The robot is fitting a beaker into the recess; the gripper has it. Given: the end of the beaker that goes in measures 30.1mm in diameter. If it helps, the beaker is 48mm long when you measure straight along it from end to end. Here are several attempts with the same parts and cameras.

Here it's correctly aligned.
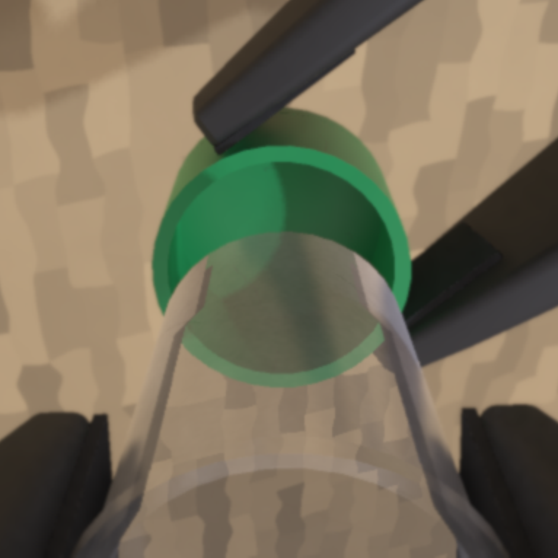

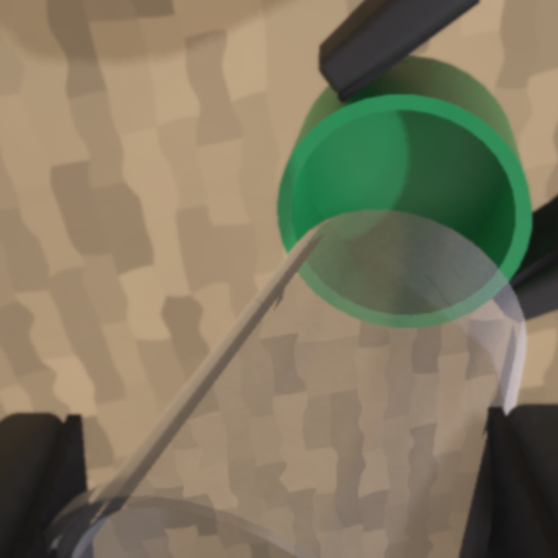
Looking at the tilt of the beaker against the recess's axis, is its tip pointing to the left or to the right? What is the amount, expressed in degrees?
right, 13 deg
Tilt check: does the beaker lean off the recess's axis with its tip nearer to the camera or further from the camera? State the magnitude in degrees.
nearer, 6 deg
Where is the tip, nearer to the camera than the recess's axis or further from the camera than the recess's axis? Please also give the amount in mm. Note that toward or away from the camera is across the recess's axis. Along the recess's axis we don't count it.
0 mm
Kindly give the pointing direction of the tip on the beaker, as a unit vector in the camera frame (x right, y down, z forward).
[0.38, -0.38, 0.84]

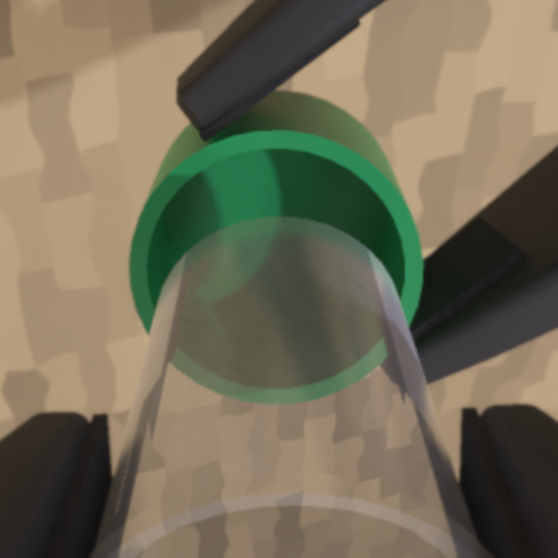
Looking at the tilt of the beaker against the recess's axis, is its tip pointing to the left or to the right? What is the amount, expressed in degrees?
left, 1 deg
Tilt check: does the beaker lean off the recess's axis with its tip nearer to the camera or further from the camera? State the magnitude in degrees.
nearer, 5 deg
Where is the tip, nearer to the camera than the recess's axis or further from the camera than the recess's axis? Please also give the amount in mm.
further, 4 mm
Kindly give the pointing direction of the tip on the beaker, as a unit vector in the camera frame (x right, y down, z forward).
[0.00, -0.33, 0.94]

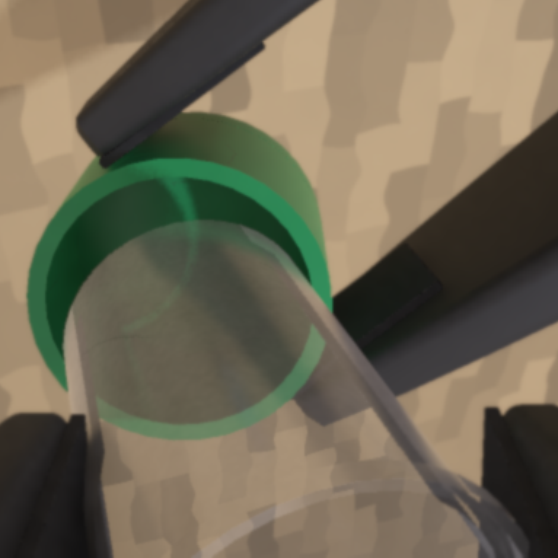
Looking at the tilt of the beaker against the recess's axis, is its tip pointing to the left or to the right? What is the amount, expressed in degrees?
left, 18 deg
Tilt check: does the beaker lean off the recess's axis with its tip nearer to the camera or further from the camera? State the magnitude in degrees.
nearer, 1 deg
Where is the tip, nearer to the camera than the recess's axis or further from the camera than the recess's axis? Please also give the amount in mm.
further, 1 mm
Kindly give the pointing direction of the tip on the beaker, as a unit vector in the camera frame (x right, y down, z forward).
[-0.29, -0.32, 0.90]

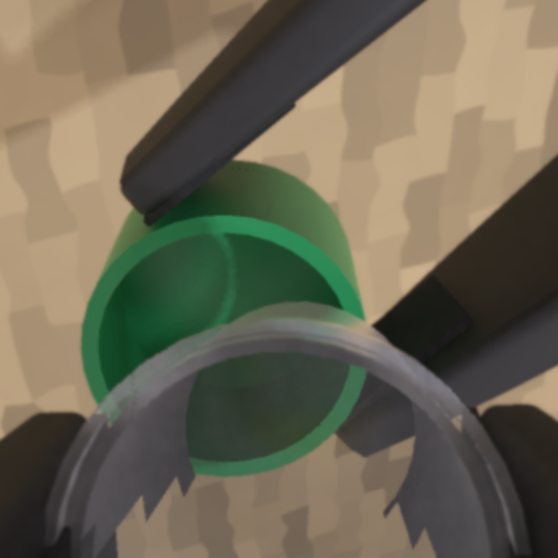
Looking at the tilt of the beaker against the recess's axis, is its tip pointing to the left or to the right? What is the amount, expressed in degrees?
right, 4 deg
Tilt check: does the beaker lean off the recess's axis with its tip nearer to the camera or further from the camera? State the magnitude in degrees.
further, 21 deg
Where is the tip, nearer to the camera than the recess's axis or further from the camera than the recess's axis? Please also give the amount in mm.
further, 4 mm
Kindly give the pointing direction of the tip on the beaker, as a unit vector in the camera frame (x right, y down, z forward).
[0.06, 0.10, 0.99]
